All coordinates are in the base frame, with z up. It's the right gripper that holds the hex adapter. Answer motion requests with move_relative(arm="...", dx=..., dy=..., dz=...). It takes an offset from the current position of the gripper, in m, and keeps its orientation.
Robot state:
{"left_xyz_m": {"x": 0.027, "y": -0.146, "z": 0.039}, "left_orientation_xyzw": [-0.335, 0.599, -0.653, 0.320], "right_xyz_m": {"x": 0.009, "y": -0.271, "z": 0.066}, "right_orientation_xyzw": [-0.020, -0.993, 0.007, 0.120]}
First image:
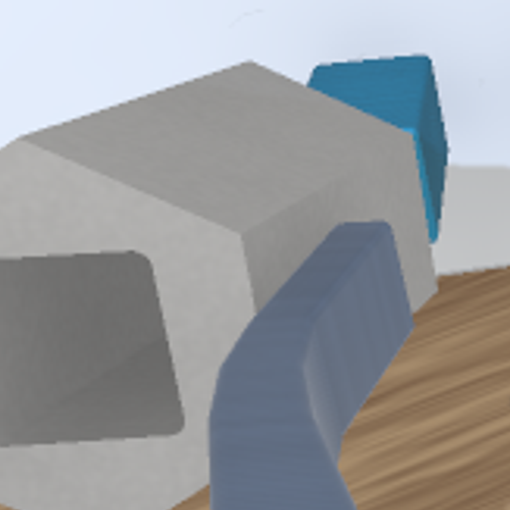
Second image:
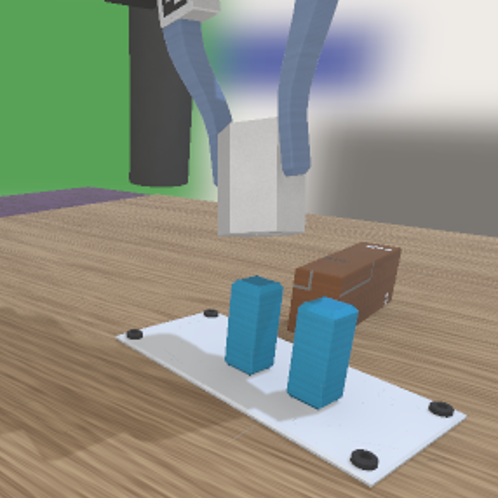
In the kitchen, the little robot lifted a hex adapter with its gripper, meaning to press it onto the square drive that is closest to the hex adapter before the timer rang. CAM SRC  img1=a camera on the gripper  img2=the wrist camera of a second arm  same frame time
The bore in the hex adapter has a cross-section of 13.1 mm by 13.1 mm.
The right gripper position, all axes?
{"x": 0.009, "y": -0.271, "z": 0.066}
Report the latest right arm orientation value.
[-0.020, -0.993, 0.007, 0.120]
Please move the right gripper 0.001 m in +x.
move_relative(arm="right", dx=0.001, dy=0.000, dz=0.000)
